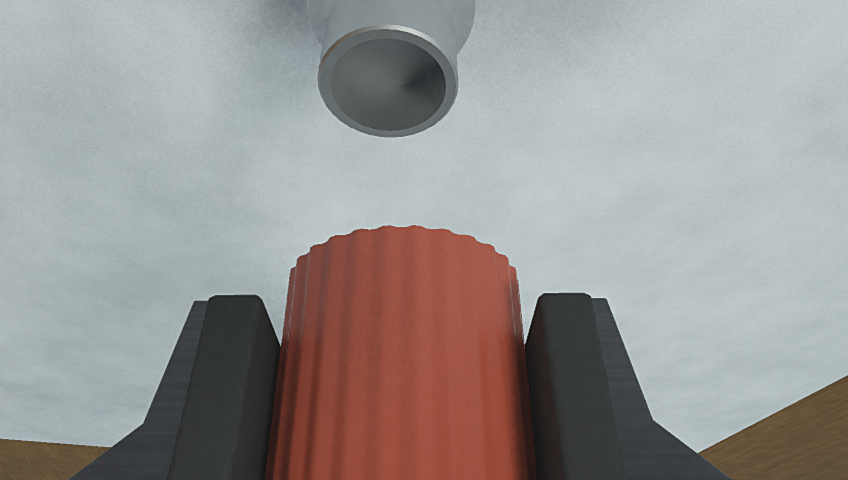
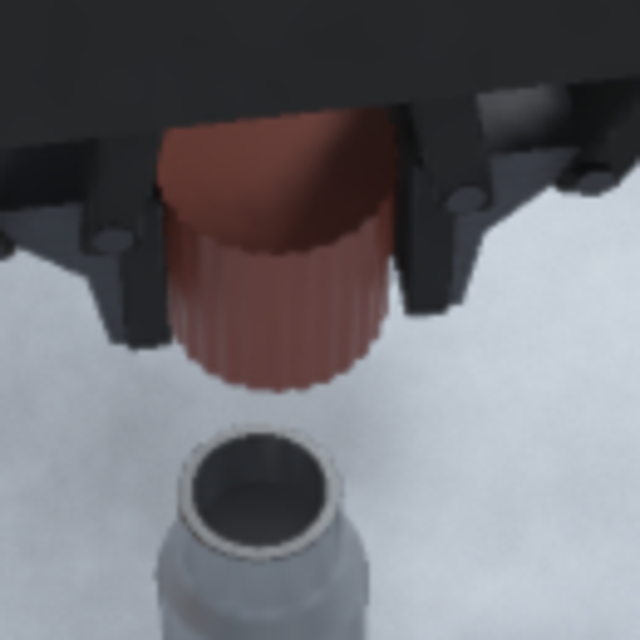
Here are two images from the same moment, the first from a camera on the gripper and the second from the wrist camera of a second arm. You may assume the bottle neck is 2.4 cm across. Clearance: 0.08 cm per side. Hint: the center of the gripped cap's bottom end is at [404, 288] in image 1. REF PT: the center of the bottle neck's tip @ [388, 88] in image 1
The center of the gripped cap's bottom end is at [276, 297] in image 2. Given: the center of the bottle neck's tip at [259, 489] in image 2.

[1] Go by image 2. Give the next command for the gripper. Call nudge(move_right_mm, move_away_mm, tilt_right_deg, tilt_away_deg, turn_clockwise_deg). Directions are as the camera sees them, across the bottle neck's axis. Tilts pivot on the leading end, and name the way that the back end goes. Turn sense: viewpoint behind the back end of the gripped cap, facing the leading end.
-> nudge(-3.0, -2.3, -1, 4, 0)
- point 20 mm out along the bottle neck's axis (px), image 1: [384, 174]
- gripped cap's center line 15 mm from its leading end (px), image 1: [403, 402]
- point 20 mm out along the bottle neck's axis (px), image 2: [256, 409]
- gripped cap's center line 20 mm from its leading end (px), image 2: [276, 206]
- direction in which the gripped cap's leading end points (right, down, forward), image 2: [0.03, 0.50, 0.87]
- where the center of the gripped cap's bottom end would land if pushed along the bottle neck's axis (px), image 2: [279, 475]
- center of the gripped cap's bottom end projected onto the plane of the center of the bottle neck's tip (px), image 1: [407, 78]
